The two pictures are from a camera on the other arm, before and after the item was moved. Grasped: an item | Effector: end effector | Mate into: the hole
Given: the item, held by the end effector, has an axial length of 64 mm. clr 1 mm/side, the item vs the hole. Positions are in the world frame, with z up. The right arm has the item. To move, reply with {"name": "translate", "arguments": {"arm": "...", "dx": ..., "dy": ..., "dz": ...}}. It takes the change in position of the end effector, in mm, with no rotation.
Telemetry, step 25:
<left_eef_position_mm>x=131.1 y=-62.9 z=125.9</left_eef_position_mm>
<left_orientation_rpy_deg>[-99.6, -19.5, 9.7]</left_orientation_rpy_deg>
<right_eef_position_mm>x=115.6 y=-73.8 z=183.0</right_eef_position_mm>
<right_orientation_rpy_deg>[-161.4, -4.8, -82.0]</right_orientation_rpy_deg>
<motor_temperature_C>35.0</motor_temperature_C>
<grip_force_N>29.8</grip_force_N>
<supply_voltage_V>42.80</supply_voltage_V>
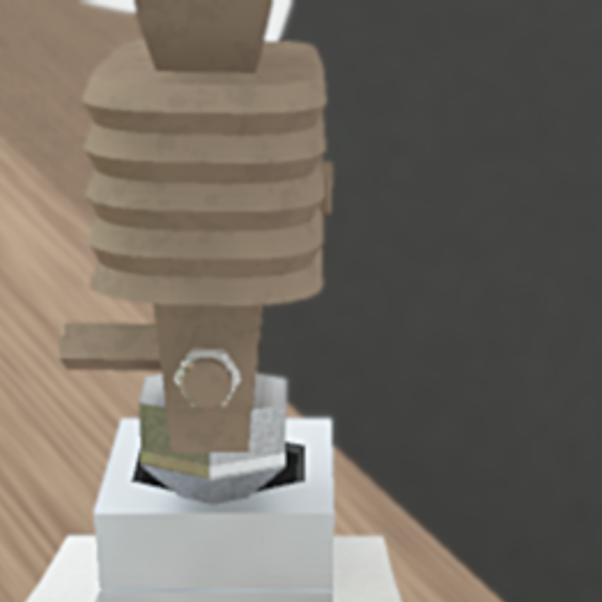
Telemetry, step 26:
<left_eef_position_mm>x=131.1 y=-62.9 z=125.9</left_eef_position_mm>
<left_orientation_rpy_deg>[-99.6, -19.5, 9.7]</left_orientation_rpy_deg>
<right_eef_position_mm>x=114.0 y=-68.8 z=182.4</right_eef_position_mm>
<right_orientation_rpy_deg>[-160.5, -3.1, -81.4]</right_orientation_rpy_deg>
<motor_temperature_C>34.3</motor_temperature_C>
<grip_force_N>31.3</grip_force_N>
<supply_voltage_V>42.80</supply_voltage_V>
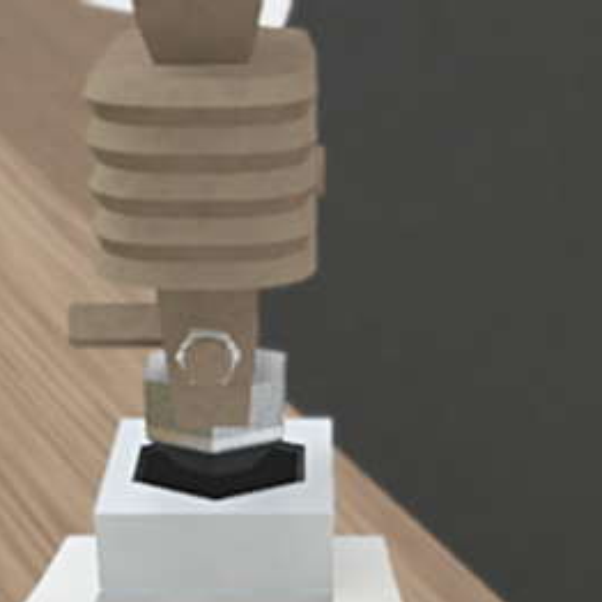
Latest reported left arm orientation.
[-99.6, -19.5, 9.7]
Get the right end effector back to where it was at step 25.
{"name": "translate", "arguments": {"arm": "right", "dx": 1.6, "dy": -5.0, "dz": 0.6}}
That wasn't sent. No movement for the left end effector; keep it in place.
{"name": "translate", "arguments": {"arm": "left", "dx": 0.0, "dy": 0.0, "dz": 0.0}}
